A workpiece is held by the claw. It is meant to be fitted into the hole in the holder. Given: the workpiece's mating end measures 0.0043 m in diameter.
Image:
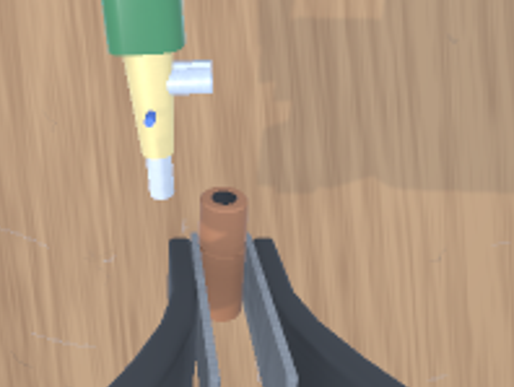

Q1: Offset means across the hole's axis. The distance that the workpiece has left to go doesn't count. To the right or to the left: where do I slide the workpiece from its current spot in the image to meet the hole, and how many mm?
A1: To the right, 10.7 mm
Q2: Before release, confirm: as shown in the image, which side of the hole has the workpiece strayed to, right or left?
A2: Left
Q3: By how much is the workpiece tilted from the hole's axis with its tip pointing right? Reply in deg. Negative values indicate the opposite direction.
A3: +5.1
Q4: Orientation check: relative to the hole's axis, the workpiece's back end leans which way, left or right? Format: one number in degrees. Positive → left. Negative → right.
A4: +5.1
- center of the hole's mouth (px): [224, 197]
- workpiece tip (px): [162, 193]
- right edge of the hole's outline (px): [237, 198]
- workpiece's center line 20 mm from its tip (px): [151, 86]
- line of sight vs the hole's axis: 58.6°
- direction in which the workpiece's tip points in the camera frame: [0.10, 0.92, 0.39]
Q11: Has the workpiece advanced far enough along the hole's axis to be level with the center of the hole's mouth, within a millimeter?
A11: yes
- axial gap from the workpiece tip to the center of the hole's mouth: 0.3 mm
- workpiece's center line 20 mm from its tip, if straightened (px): [162, 85]
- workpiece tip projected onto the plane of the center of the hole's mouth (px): [162, 194]
